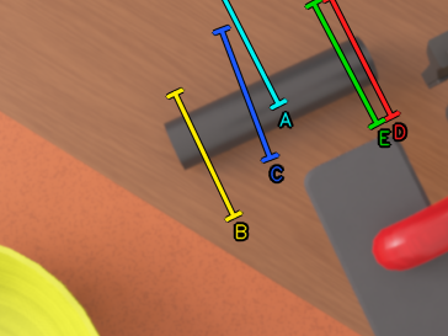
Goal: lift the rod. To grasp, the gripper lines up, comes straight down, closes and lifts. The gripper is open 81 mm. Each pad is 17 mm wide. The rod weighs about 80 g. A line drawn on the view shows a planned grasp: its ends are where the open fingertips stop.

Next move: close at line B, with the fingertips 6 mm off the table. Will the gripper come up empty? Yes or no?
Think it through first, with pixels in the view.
Open fingertips: (175, 93) and (233, 216)
Way in: clear.
The fingers overlap it by 25 mm from their tips.
Width at the pads: 31 mm
Once gripped, the pads press on it head-on.
Weight: about 80 g
Center of mass: (271, 102), 49 mm horizontally from the middle of where it's gripped
The pads can hold that.
Answer: No
